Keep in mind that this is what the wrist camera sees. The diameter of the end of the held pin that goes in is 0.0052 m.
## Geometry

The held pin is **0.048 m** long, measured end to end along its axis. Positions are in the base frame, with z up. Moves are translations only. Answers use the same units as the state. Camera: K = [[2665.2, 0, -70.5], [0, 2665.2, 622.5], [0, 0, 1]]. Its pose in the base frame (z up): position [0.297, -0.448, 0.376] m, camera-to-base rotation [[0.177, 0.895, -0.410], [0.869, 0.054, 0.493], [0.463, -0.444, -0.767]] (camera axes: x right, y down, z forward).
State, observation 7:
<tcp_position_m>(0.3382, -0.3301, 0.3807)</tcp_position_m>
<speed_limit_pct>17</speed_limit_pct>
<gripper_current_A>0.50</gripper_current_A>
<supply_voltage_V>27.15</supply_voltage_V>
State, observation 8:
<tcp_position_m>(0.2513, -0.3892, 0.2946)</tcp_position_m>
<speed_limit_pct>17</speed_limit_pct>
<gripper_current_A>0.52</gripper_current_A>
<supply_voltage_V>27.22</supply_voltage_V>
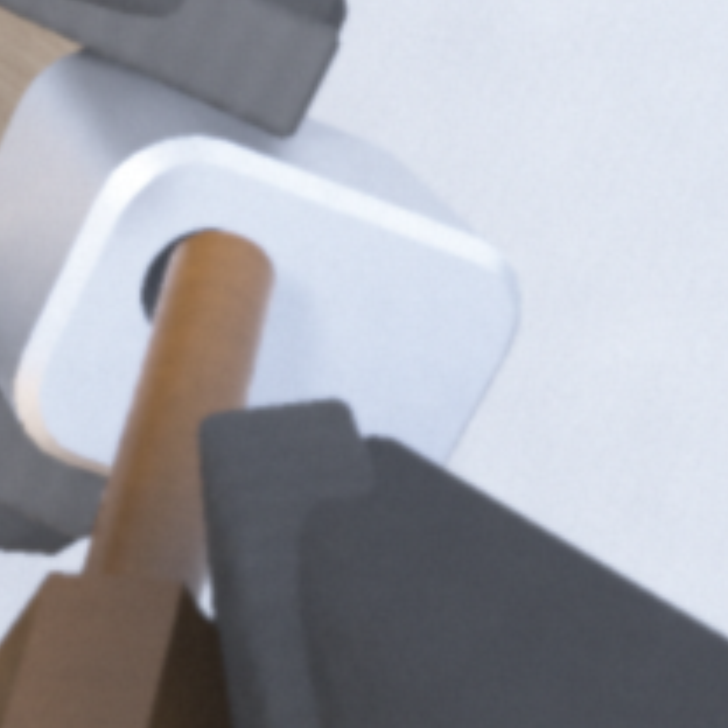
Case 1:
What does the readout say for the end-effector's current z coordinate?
0.2946

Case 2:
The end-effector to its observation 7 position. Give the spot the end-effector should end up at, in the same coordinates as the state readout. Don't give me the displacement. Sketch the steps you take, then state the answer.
Now at (0.2513, -0.3892, 0.2946)
Move by (0.0869, 0.0591, 0.0861)
x: 0.2513 + 0.0869 = 0.3382
y: -0.3892 + 0.0591 = -0.3301
z: 0.2946 + 0.0861 = 0.3807
Final answer: (0.3382, -0.3301, 0.3807)

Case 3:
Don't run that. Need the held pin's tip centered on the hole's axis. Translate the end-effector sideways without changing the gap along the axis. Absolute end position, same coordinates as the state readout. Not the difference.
(0.2535, -0.3865, 0.2922)
